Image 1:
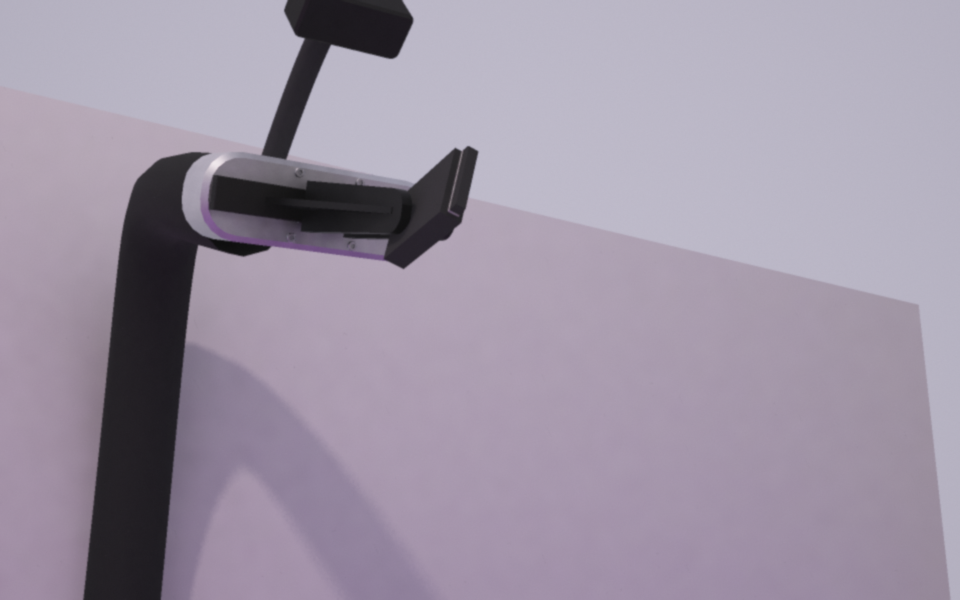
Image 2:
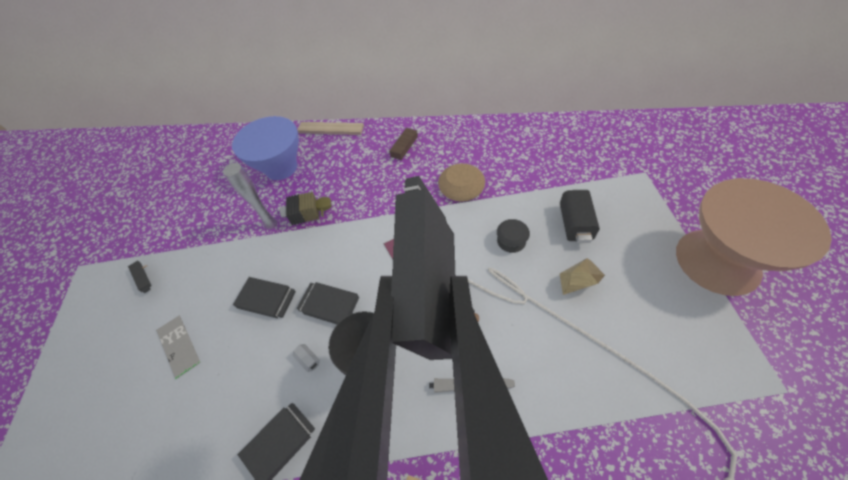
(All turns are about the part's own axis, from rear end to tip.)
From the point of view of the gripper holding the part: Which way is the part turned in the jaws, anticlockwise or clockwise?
anticlockwise
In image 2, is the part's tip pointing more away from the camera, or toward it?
away
